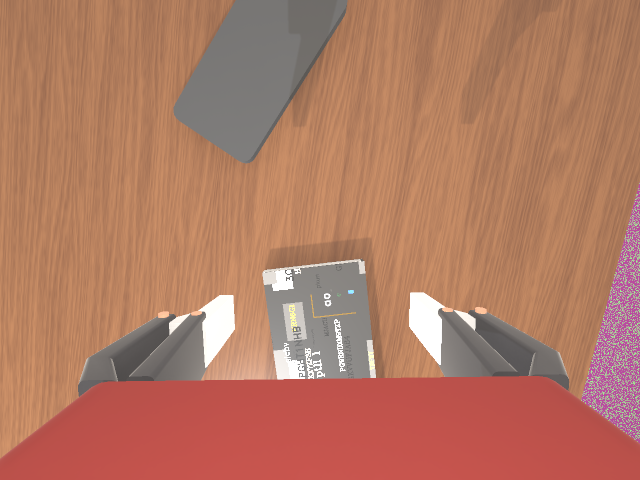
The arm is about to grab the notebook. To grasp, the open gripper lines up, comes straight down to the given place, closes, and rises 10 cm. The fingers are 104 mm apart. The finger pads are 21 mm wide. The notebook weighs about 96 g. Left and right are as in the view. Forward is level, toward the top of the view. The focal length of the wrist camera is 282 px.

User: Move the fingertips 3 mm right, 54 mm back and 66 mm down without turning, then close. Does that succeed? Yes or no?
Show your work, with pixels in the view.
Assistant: Open fingertips: (263, 345) and (386, 344)
Their height above the table: 8 mm
Way in: clear.
The fingers overlap it by 3 mm from their tips.
Width at the pads: 85 mm
Once gripped, the pads press on it about 5° from head-on.
Weight: about 96 g
Center of mass: (322, 339), 4 mm horizontally from the middle of where it's gripped
The pads can hold that.
Answer: Yes

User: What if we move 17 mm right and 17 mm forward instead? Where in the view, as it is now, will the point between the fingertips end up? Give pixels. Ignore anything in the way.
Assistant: (351, 283)

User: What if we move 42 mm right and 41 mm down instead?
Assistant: (378, 291)

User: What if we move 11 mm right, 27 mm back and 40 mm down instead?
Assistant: (335, 327)

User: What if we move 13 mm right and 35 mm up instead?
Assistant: (350, 337)

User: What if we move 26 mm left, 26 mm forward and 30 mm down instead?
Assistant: (283, 259)

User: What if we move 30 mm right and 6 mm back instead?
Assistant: (372, 320)

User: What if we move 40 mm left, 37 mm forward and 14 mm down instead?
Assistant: (257, 246)

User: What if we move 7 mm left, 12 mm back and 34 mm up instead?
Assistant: (307, 361)
